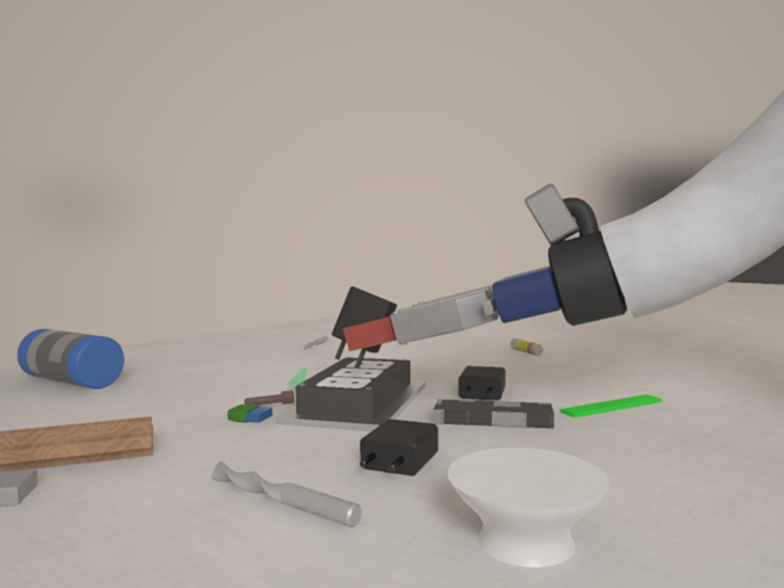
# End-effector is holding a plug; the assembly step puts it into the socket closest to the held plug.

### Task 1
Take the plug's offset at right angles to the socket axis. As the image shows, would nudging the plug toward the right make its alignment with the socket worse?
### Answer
Yes
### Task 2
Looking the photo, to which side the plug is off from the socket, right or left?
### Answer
Right
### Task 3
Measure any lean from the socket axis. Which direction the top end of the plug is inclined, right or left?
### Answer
It is inclined to the right.
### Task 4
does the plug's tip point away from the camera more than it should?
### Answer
no
